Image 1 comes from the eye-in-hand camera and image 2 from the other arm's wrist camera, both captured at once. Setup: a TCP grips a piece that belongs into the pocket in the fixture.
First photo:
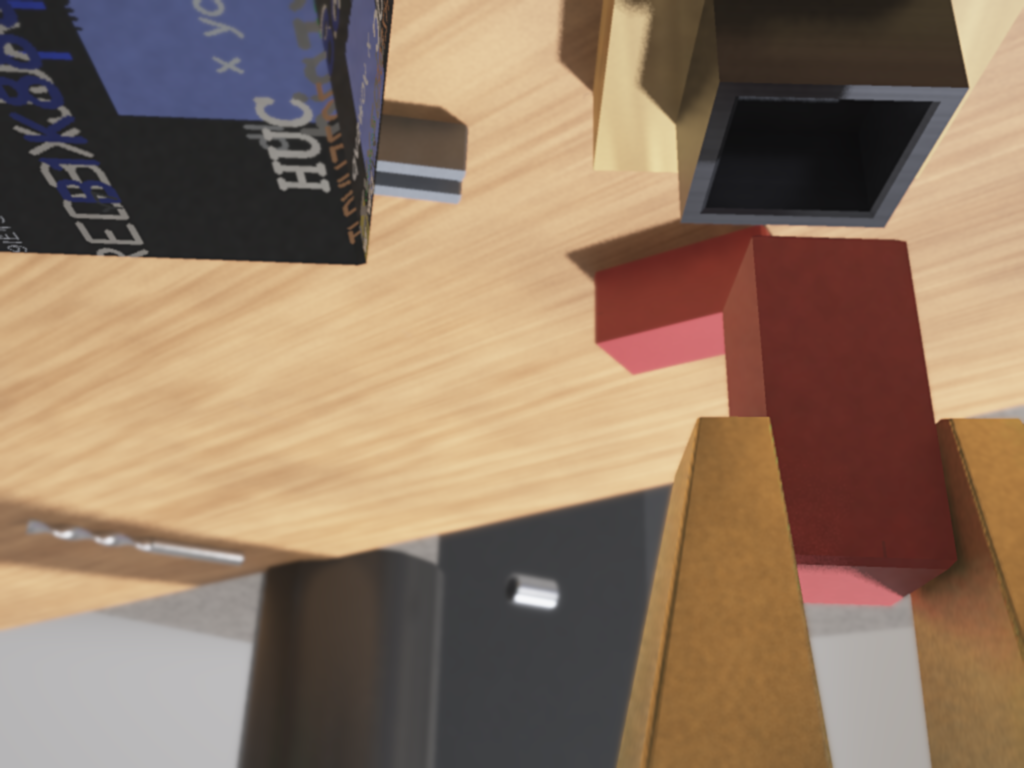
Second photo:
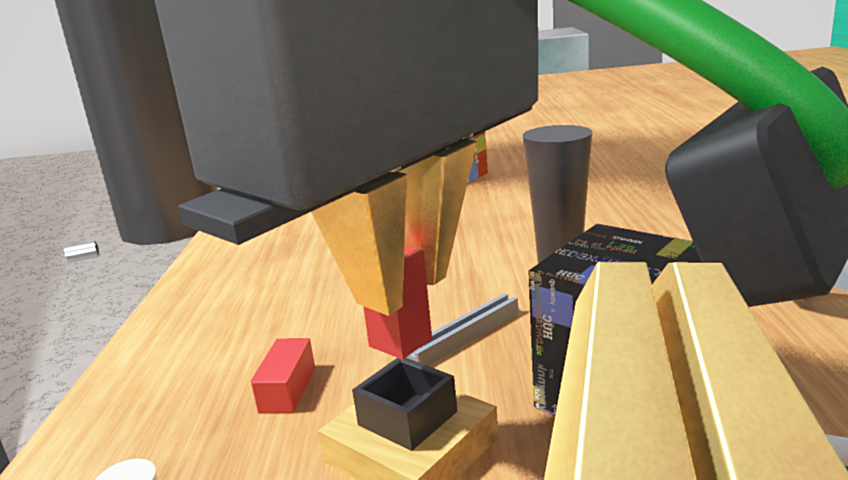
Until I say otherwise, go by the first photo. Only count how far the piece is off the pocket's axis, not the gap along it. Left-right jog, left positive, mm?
-1.6 mm
